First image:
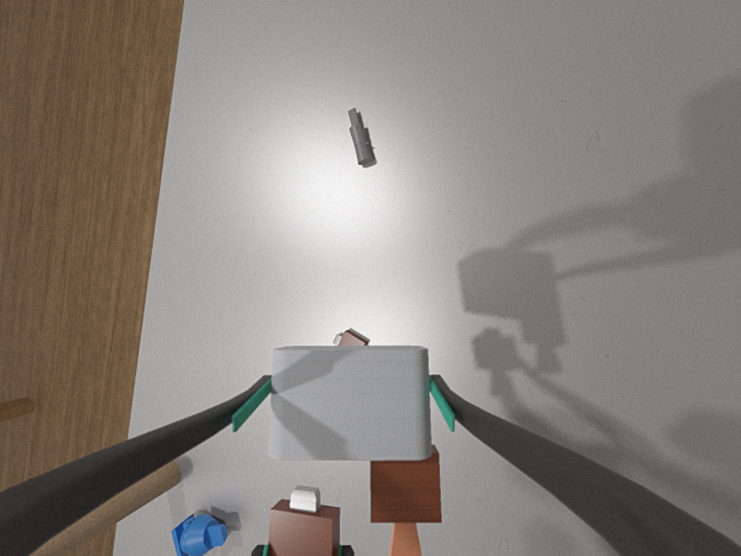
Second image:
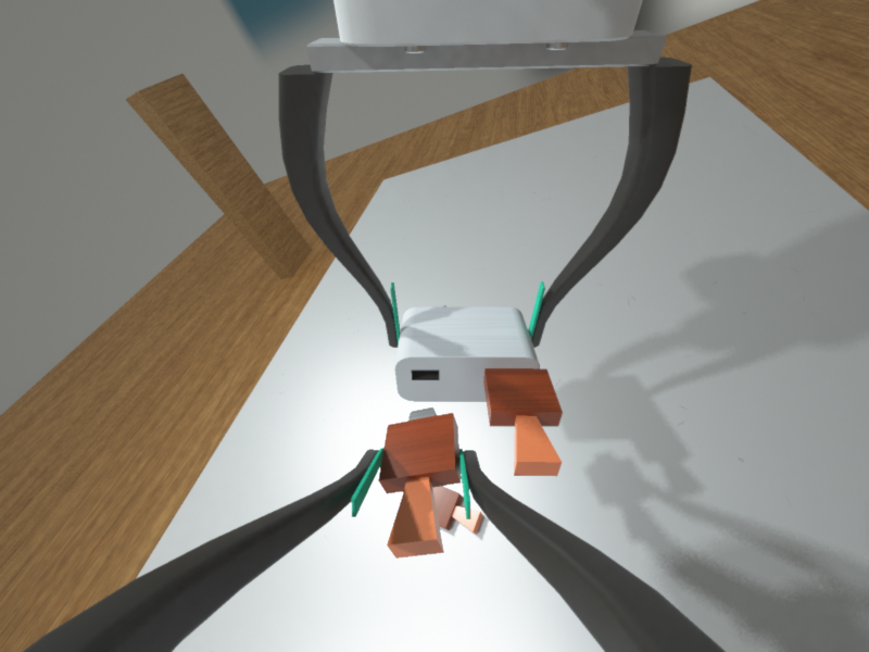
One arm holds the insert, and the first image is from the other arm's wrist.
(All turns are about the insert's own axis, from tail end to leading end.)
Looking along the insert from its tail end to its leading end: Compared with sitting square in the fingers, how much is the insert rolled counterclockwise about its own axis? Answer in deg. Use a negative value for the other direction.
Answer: 15
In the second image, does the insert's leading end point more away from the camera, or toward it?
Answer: Away
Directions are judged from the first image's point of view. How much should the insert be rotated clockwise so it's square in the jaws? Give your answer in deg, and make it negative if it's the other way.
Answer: -15
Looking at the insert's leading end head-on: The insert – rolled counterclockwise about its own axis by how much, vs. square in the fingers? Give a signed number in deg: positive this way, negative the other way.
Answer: -15
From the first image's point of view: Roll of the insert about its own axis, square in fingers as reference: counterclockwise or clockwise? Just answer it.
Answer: Clockwise
